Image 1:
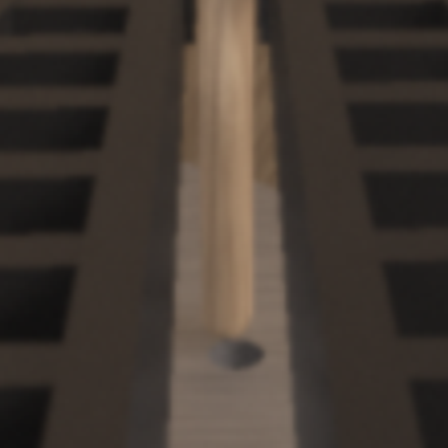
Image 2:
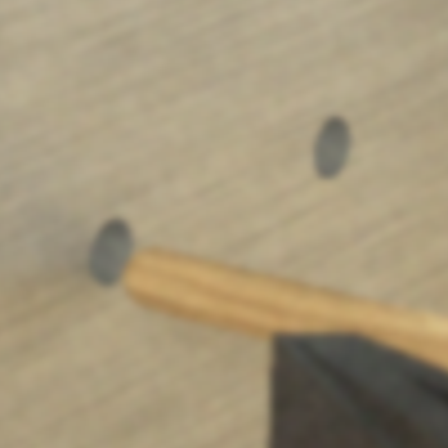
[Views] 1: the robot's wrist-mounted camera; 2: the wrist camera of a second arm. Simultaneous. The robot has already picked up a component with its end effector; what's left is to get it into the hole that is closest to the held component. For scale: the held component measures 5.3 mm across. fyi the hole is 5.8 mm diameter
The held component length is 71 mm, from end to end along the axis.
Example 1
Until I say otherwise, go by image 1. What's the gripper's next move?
Shift the component 1.0 mm to the right and 1.8 mm nearer to the camera. Then slide it straight in.
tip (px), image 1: [226, 335]
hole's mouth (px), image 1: [236, 354]
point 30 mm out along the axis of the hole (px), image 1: [235, 78]
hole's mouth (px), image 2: [111, 252]
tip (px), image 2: [129, 272]
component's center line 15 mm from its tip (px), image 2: [280, 310]
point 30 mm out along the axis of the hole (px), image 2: [425, 330]
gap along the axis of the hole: 1.1 mm
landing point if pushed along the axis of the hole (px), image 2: [119, 269]
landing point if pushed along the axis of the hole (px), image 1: [226, 344]
